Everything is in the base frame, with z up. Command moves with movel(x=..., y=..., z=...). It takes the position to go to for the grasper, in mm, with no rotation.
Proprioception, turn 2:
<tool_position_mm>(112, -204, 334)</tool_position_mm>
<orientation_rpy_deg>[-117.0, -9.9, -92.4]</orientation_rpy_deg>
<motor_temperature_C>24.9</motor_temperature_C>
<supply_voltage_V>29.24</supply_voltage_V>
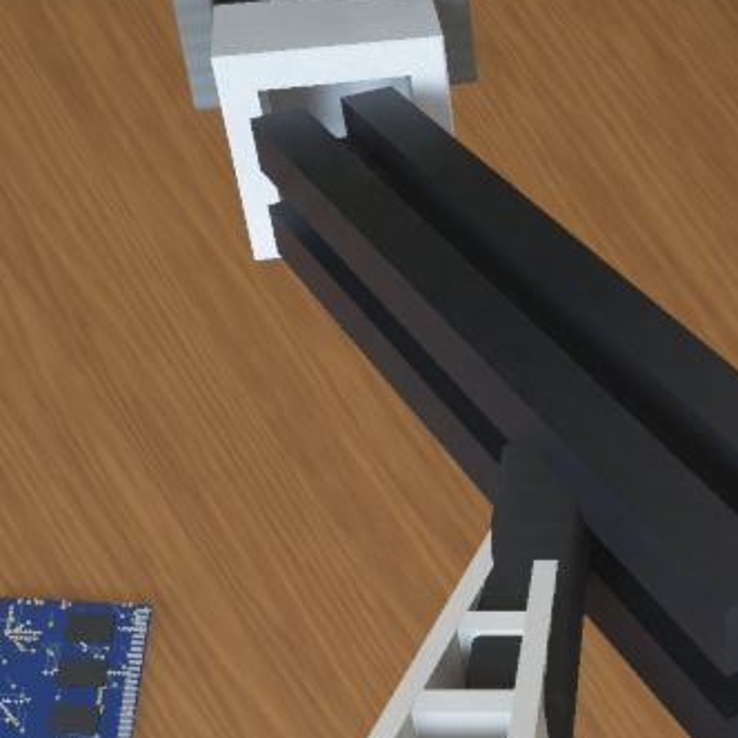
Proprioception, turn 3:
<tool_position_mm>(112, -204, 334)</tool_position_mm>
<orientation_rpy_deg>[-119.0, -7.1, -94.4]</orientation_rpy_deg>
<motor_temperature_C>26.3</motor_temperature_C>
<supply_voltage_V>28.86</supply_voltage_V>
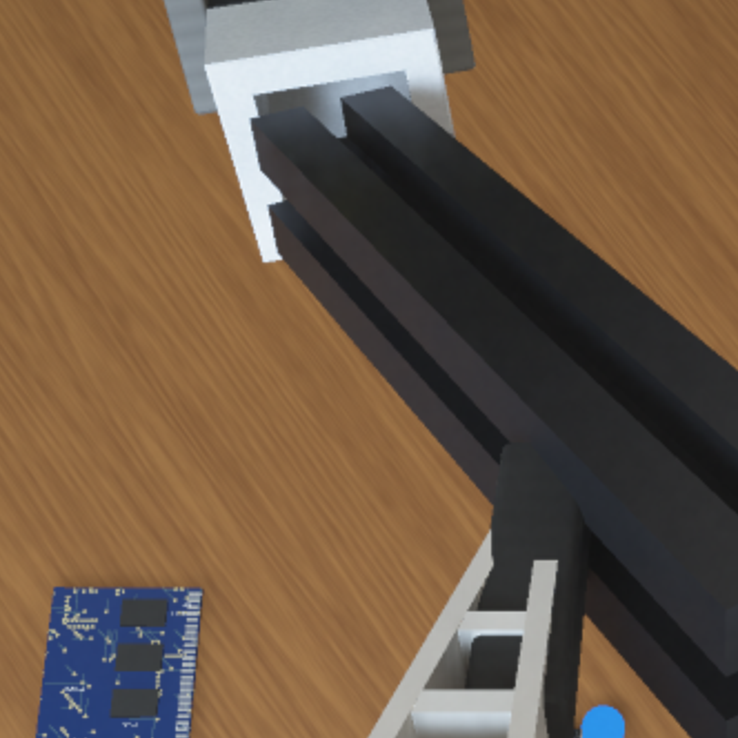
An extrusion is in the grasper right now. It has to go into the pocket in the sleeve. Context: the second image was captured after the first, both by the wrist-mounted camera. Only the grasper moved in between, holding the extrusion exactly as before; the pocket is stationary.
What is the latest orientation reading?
[-119.0, -7.1, -94.4]
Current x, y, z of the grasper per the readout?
(112, -204, 334)
